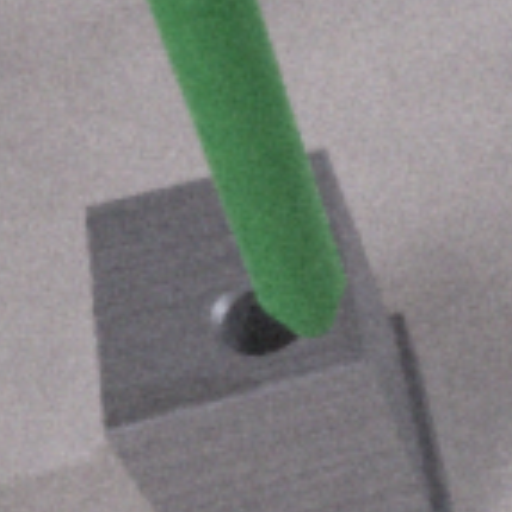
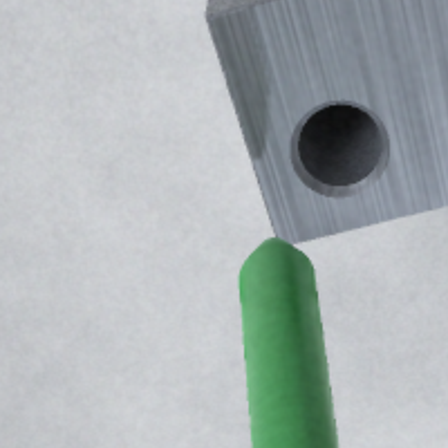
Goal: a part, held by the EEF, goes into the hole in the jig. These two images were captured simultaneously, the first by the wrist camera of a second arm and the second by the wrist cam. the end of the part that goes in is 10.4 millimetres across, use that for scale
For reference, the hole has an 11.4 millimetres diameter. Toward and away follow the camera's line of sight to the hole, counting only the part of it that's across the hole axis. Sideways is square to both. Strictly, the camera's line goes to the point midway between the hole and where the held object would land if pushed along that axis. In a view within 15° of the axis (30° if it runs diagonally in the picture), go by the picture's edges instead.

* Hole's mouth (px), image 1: (262, 314)
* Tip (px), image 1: (313, 323)
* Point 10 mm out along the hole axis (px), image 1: (239, 266)
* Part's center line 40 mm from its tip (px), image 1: (223, 58)
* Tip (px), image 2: (274, 253)
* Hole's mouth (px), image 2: (339, 150)
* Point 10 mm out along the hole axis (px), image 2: (337, 189)
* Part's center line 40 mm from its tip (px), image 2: (294, 440)
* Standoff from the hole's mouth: 8.6 mm
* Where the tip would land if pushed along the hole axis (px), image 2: (277, 219)
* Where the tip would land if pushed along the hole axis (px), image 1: (332, 364)
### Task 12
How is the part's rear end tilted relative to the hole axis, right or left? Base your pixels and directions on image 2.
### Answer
Right
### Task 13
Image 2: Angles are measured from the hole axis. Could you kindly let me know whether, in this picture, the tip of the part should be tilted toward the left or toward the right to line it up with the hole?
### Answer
The tip should be tilted toward the right.
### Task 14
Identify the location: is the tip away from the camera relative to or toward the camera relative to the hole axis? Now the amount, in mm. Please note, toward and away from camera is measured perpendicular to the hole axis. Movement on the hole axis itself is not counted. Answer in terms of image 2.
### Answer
Away, 10.8 mm
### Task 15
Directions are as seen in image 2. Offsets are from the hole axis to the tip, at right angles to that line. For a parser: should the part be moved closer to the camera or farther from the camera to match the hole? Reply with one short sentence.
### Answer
It should be moved closer to the camera.
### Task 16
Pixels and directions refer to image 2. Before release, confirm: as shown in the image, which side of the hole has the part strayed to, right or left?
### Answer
Left
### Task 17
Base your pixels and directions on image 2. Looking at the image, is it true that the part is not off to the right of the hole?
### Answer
Yes
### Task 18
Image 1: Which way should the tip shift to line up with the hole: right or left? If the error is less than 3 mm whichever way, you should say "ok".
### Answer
Left
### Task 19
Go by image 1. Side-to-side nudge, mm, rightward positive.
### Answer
-5.2 mm
